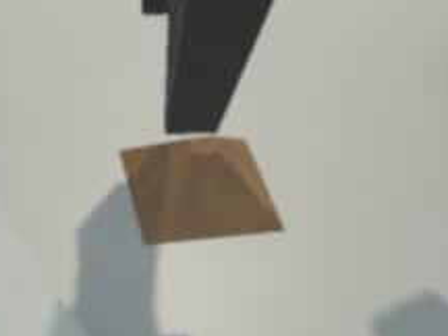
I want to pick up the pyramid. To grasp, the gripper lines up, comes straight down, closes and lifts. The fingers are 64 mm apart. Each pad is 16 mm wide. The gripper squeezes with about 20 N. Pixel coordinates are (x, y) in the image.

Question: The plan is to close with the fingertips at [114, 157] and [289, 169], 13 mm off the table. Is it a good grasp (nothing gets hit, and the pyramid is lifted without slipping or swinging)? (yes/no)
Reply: no
